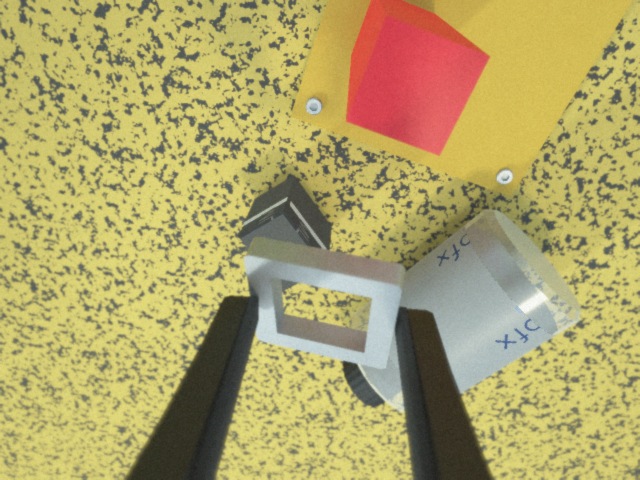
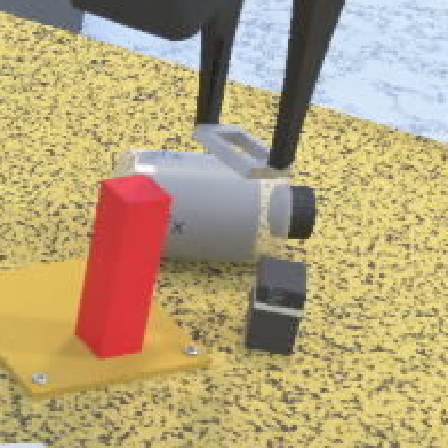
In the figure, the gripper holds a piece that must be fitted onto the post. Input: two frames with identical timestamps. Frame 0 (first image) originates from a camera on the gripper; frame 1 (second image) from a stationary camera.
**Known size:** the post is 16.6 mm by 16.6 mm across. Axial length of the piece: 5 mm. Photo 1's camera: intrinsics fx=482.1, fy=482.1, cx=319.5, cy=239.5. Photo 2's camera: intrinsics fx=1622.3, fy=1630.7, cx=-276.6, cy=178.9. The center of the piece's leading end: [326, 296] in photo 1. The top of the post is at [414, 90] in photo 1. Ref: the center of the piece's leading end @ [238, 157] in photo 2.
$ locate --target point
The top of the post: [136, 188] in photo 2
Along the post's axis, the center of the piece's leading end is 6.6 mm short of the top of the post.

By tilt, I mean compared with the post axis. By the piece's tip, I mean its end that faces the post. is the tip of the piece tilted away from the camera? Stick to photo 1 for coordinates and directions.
no
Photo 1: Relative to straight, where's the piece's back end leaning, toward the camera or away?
It's leaning away from the camera.
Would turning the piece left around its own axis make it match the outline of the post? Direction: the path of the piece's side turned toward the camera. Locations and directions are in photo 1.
no
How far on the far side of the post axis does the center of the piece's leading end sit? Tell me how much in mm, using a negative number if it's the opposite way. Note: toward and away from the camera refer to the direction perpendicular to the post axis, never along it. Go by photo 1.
34
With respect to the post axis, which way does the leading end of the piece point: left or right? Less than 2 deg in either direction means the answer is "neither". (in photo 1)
right
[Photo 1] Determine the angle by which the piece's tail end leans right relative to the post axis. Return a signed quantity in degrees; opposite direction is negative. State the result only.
-11.8
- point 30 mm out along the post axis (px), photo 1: [444, 162]
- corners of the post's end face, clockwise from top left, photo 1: [386, 15], [490, 56], [439, 156], [345, 121]
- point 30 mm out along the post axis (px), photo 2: [152, 106]
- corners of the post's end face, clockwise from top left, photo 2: [101, 179], [144, 173], [172, 197], [128, 203]
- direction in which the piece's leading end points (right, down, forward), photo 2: [-0.36, 0.83, 0.43]
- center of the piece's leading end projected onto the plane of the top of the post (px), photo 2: [234, 174]
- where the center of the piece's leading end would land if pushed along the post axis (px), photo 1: [328, 275]
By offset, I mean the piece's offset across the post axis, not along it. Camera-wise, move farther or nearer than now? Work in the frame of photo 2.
Nearer
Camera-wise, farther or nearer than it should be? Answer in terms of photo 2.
Farther
